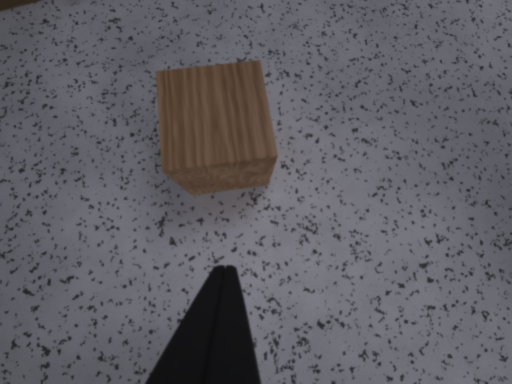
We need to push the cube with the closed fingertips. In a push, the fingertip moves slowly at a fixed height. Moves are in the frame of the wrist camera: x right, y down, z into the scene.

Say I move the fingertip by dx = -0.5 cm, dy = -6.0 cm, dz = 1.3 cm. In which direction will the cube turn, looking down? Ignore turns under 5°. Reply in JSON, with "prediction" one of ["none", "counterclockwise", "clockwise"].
{"prediction": "none"}

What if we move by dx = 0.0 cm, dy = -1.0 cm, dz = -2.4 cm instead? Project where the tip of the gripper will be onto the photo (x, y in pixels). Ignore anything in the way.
(214, 265)

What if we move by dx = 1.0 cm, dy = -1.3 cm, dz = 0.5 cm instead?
(250, 236)

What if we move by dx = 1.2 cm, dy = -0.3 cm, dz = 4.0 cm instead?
(255, 241)

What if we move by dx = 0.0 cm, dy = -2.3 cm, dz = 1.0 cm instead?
(228, 212)
